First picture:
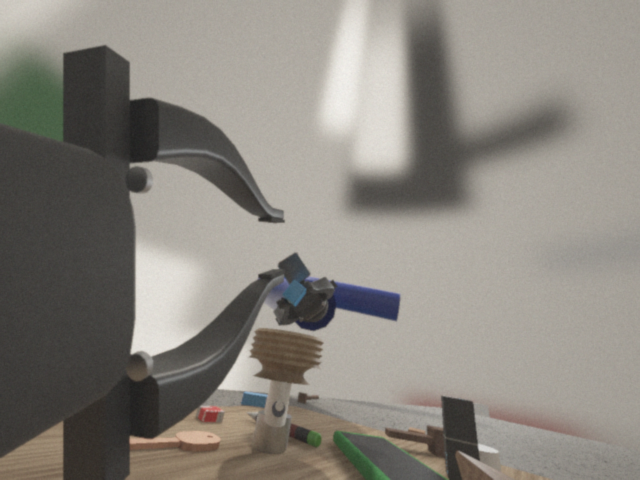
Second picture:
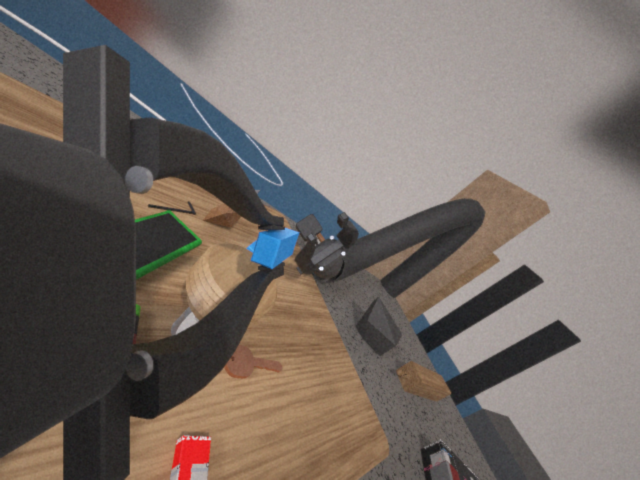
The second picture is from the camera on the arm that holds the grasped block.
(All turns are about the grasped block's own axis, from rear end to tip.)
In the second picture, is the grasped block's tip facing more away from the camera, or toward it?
Away

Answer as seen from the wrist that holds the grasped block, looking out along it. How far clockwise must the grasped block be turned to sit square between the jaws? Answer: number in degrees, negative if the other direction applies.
-19.4
